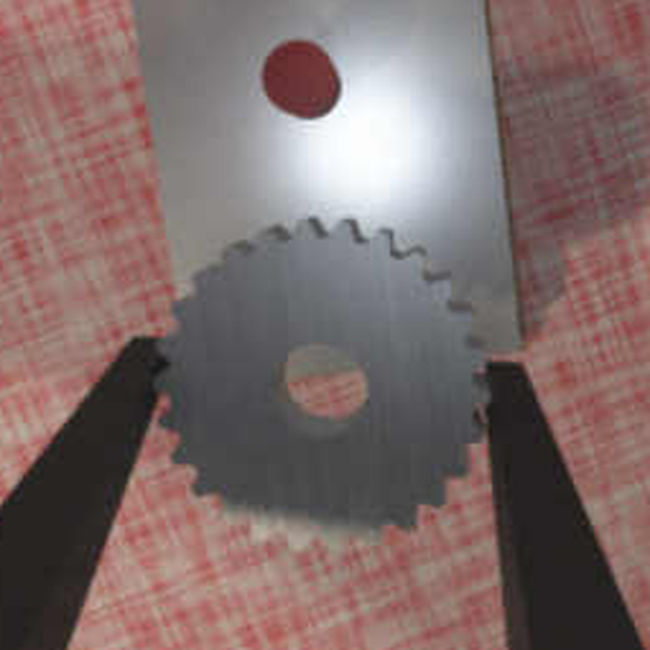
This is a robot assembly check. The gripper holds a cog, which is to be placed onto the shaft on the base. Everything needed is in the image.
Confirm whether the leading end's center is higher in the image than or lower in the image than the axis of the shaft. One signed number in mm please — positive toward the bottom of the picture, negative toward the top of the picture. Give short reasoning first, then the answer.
Leading end at [328, 374], shaft at [298, 77]
Gap along the axis ≈ 31.2 mm
Pushed straight on, it lands at [338, 337]
Its miss has a component of 259.4 px toward the bottom of the picture
Scale that way ≈ 5.24 px/mm
Offset = 259.4 / 5.24 = 49.5 mm
So: +49.5
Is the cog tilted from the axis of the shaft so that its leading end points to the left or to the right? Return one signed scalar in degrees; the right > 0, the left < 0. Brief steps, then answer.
Leading end at [328, 374]
10 mm back along its center line: [320, 389]
If it were straight, that would be at [325, 389]
The difference has a component of 4.5 px to the left
At about 6.65 px/mm, that's 4.5 / 6.65 = 0.7 mm
Its tail end leans asin(0.7 / 10) = 4° that way, so its leading end points to the right
So: +4
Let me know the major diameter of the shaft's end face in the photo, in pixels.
76
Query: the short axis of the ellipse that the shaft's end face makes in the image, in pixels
73
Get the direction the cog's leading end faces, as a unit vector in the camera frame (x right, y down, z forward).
[0.07, -0.12, 0.99]
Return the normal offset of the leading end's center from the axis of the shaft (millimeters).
50.0
